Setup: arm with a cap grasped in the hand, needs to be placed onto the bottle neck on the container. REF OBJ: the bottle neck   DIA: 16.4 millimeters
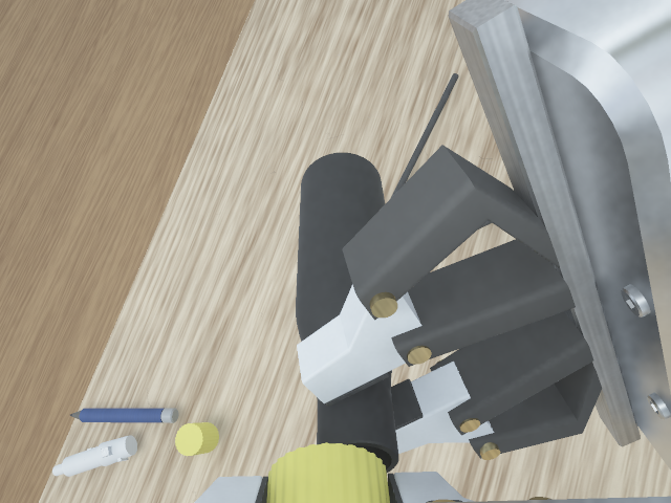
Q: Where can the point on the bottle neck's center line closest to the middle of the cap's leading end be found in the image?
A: (358, 472)

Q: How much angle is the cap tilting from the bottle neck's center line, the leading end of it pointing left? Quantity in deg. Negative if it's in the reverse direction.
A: 0.9

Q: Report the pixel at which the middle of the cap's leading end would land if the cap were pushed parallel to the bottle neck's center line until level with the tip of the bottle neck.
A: (327, 466)

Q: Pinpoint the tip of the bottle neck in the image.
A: (358, 462)

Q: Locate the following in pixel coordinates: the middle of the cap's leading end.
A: (327, 476)

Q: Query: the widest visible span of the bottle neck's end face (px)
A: 82

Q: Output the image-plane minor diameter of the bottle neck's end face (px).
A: 39

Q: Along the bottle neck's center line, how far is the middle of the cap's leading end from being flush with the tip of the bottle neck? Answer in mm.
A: 2.1 mm

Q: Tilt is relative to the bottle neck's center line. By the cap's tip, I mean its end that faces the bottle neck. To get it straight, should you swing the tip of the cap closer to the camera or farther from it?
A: closer

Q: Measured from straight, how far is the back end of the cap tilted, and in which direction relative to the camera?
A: 4.2°, toward the camera

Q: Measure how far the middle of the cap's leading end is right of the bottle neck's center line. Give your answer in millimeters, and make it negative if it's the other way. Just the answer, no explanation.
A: -6.1

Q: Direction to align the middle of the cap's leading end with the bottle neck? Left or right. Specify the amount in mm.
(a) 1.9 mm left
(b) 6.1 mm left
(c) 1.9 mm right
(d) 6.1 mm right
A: d

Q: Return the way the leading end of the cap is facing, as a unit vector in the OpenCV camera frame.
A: [-0.04, -0.60, 0.80]

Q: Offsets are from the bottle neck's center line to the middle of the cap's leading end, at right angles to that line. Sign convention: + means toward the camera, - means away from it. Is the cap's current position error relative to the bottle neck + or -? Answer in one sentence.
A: The error is -.

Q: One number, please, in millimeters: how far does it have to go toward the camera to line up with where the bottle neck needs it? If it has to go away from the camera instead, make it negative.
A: +1.0 mm
